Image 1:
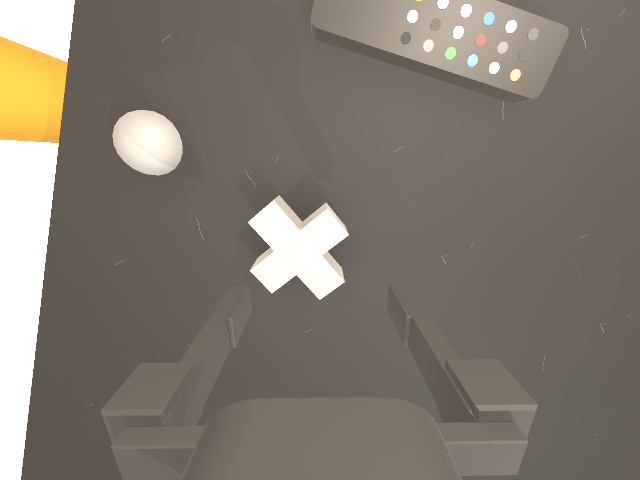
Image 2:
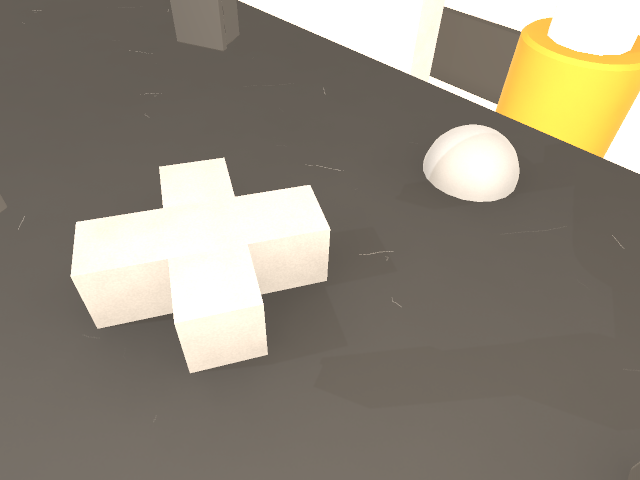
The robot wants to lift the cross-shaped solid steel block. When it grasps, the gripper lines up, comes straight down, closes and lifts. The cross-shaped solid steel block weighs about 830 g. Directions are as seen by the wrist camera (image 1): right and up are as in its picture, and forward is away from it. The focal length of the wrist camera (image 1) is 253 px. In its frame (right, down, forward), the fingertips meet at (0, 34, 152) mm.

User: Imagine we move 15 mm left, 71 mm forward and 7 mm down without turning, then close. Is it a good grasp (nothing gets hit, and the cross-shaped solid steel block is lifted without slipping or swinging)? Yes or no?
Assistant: No
